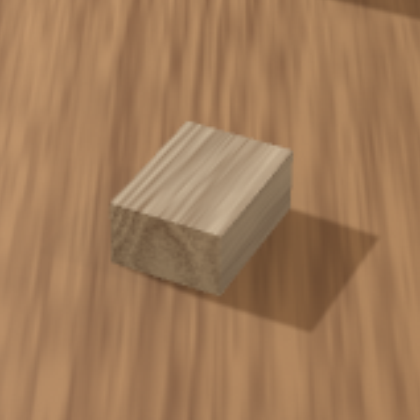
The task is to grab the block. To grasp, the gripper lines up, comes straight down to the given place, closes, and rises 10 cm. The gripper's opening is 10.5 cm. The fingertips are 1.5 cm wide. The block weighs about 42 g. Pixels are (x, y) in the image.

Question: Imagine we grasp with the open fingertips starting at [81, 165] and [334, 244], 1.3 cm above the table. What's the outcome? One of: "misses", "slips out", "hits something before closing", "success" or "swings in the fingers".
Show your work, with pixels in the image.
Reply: Way in: clear.
The fingers overlap it by 1.3 cm from their tips.
Width at the pads: 4.3 cm
Once gripped, the pads press on it head-on.
Weight: about 42 g
Center of mass: [203, 205], 0.1 cm horizontally from the middle of where it's gripped
The pads can hold that.
Answer: success
